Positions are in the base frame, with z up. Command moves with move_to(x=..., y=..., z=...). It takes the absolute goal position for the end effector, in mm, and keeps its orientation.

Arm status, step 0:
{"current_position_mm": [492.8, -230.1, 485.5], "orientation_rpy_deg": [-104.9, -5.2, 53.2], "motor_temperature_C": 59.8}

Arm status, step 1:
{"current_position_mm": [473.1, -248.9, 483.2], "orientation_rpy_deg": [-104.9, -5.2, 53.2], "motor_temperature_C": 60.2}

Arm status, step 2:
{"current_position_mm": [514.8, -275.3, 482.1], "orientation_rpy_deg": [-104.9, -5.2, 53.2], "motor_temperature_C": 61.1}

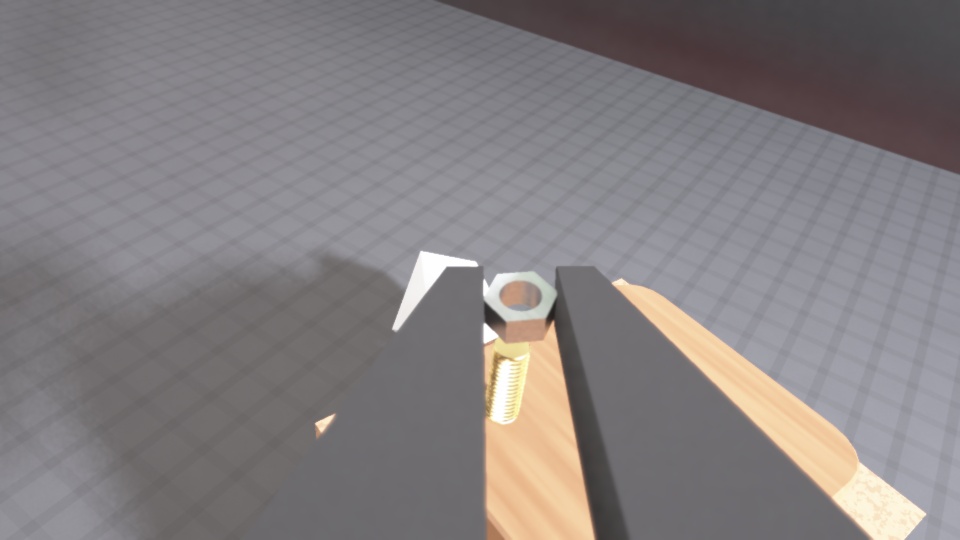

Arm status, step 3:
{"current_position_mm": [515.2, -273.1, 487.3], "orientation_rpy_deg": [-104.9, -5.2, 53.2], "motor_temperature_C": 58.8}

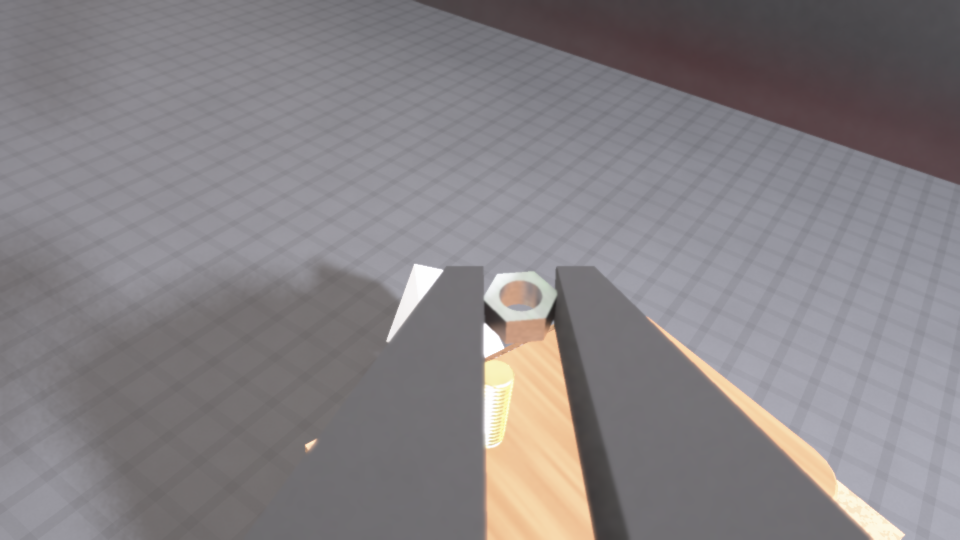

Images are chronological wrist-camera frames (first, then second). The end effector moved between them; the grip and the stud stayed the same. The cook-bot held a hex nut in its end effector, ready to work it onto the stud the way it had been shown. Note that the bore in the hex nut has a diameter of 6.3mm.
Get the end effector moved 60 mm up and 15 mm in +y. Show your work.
Now at [515.2, -273.1, 487.3]
Move by [0.0, 15.0, 60.0]
x: 515.2 + 0.0 = 515.2
y: -273.1 + 15.0 = -258.1
z: 487.3 + 60.0 = 547.3
Answer: move_to(x=515.2, y=-258.1, z=547.3)

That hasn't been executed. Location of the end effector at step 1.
[473.1, -248.9, 483.2]

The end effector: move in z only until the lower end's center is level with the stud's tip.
move_to(x=515.2, y=-273.1, z=475.9)
